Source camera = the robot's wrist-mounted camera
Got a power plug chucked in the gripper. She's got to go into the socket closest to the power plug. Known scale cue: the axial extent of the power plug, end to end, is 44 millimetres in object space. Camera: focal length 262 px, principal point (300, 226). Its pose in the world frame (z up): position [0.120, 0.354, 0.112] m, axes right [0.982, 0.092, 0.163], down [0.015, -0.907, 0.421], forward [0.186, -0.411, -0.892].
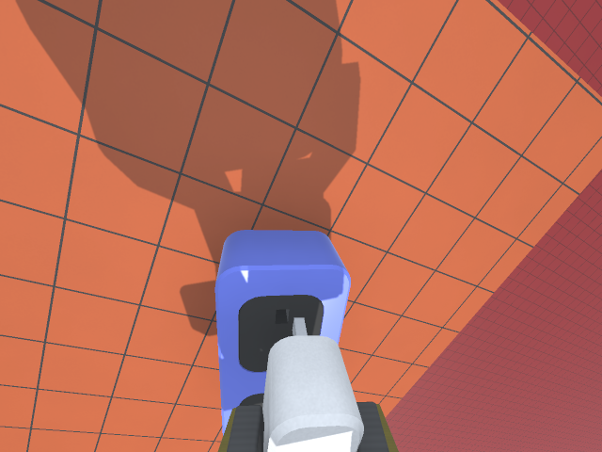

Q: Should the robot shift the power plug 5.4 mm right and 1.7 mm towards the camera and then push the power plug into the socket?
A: Not yet. That move goes the wrong way. Tilt the power plug's tail end 2° right and 3° away from the camera, pivoting on its leading end. Twist it 3° counterclockwise, as seen from its tail end. Shift the power plug 5.4 mm left and 1.7 mm towards the camera. Then slide it straight in.

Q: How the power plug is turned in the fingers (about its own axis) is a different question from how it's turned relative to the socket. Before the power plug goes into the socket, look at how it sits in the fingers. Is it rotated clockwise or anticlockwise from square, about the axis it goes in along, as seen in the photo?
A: It's rotated clockwise from square.

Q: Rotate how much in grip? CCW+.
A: +9°

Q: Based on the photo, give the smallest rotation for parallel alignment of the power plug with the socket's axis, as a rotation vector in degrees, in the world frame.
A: [2, 3, 0]

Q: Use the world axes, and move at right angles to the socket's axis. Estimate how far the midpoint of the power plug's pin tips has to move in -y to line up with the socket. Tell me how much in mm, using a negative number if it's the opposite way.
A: -0.7

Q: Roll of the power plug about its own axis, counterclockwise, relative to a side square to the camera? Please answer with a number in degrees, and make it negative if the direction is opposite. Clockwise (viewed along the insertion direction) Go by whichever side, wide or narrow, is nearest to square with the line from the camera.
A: -12

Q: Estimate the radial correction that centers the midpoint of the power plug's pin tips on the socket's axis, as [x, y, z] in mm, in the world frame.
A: [-5.6, 0.7, 0.0]
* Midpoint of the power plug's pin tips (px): (294, 343)
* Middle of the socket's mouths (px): (280, 336)
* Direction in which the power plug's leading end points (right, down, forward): [-0.12, -0.38, 0.92]
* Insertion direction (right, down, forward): [-0.16, -0.42, 0.89]
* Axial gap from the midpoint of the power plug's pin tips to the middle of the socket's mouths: 3.6 mm
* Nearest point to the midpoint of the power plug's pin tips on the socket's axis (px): (281, 343)
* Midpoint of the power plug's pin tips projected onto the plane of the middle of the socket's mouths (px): (293, 336)
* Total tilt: 4°
